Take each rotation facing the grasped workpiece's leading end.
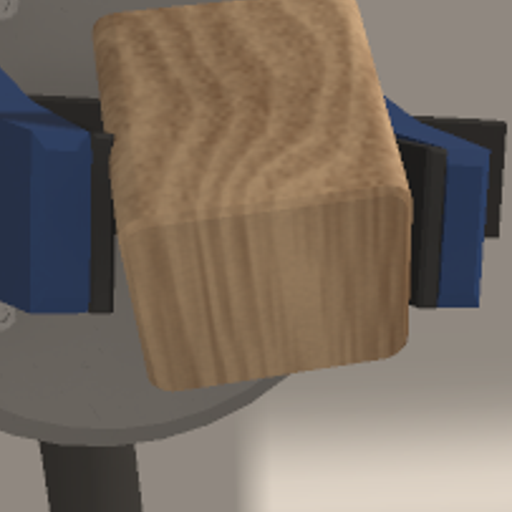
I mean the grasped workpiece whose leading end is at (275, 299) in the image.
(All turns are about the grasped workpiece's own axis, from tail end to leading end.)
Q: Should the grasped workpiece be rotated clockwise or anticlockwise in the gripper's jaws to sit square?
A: clockwise
